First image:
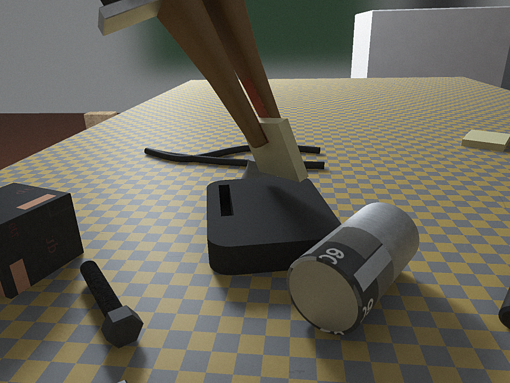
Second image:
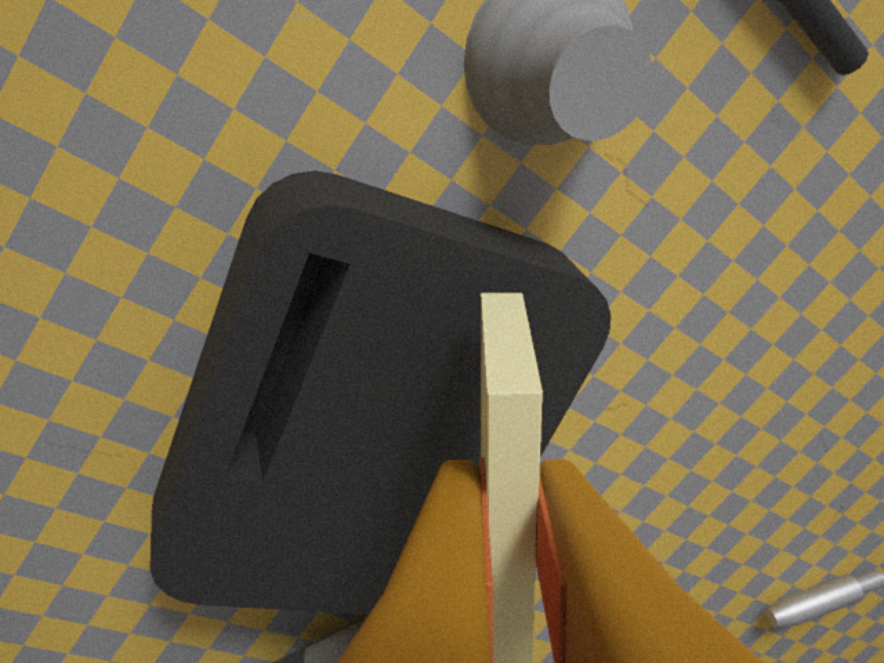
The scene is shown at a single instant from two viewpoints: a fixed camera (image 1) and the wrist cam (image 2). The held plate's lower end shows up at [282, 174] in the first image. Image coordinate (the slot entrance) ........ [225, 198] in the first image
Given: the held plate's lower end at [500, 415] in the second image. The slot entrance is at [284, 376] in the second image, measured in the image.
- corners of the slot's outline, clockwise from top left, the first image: [218, 185], [229, 184], [233, 215], [221, 216]
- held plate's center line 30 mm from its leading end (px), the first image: [265, 130]
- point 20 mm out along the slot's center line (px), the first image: [223, 167]
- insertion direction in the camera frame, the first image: [0.02, 0.92, 0.39]
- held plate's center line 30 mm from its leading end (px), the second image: [509, 516]
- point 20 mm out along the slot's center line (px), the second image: [300, 448]
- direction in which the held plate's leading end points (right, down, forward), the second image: [0.02, -0.40, 0.92]
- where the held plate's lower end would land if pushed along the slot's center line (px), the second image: [480, 381]
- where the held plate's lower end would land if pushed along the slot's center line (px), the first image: [282, 190]
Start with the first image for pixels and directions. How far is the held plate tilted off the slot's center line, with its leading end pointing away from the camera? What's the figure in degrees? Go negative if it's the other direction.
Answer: +1
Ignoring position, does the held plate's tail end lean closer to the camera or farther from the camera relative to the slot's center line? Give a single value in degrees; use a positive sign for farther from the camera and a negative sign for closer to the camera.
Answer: -1
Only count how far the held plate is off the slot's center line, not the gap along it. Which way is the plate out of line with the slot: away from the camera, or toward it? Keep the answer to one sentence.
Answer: It is out of line away from the camera.
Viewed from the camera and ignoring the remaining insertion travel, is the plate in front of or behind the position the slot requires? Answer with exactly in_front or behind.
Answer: behind
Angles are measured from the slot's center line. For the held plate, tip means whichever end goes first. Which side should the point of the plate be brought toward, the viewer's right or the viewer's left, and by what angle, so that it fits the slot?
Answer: The viewer's left, 20°
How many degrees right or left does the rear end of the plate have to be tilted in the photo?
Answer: 20° right.
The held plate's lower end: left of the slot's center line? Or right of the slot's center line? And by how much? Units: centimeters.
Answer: right, 3.52 cm
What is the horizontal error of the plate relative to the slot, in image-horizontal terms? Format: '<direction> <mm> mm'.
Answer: right 35.2 mm
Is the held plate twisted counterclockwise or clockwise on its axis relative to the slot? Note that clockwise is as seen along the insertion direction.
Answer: counterclockwise
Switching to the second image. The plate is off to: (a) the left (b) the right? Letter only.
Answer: b
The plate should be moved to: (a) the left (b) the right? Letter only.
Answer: a
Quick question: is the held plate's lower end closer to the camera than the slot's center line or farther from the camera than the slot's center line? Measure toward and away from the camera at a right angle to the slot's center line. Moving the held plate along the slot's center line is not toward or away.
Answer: farther
